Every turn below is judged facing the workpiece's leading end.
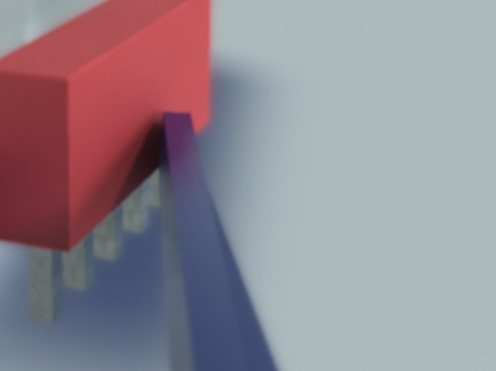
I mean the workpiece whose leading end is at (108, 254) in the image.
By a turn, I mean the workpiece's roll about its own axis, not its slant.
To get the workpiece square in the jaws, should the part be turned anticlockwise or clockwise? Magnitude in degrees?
clockwise, 21°
